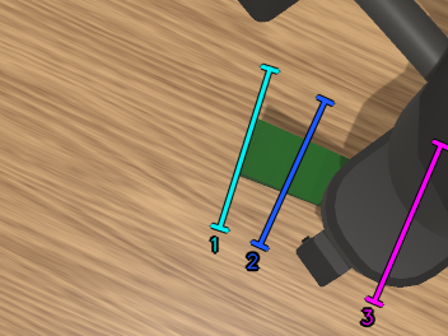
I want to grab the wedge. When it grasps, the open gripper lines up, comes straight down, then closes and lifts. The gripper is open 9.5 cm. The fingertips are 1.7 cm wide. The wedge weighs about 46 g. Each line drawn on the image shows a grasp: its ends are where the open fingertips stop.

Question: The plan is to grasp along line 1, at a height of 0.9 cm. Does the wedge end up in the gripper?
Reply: Yes
